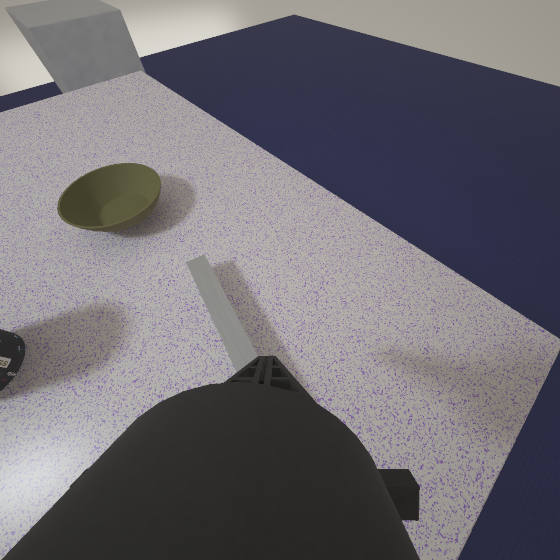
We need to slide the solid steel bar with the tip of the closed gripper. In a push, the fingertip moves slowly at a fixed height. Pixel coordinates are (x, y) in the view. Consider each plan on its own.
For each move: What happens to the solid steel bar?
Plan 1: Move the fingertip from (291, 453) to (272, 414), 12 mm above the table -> It slides along with almost no turn.
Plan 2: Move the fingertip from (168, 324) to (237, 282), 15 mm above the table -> It slides, and turns clockwise by about 25° (seen from above).
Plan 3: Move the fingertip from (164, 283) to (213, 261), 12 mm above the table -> It slides, and turns clockwise by about 15° (seen from above).
